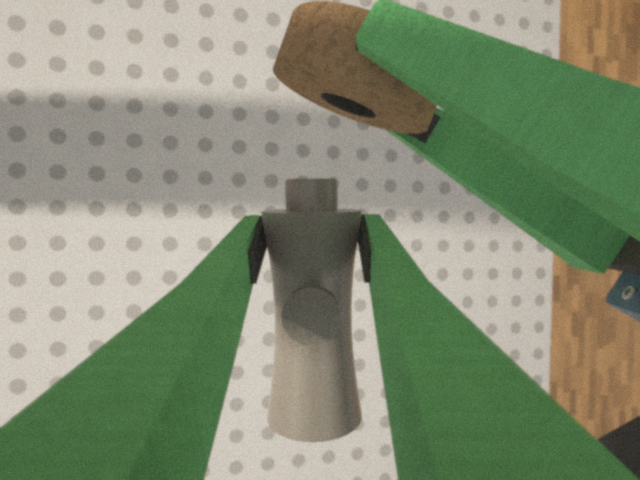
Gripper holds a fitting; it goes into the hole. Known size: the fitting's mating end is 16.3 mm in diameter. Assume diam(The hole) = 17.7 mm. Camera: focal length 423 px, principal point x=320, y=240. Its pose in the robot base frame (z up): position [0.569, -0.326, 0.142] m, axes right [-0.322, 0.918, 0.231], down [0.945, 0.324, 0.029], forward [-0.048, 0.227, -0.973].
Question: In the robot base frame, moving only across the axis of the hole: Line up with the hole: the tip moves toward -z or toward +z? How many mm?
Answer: -z, 3 mm

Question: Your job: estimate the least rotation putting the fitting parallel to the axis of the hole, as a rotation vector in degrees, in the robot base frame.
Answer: [-3, 3, -21]

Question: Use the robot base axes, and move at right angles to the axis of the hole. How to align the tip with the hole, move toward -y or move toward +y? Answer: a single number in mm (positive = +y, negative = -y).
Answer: 3

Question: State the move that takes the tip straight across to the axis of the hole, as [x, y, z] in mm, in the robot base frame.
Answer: [-0.4, 3.3, -2.6]

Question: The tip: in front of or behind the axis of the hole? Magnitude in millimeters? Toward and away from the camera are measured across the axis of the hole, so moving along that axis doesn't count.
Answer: in front, 3 mm

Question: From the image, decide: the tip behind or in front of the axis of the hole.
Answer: in front

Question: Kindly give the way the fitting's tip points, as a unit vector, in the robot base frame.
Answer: [-0.93, -0.36, 0.08]

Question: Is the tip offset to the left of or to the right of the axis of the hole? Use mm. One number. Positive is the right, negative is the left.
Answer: -3

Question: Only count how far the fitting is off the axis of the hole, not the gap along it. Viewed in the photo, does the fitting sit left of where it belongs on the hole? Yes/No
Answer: Yes

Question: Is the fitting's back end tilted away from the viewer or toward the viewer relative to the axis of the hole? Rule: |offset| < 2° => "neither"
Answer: neither
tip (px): x=311, y=179
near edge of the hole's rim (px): x=350, y=99
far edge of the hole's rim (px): x=345, y=111
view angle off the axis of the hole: 78°
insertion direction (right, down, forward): [0.35, -0.93, -0.10]
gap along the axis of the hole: 25 mm
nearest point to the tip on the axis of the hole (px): x=319, y=182
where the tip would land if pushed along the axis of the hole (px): x=340, y=100
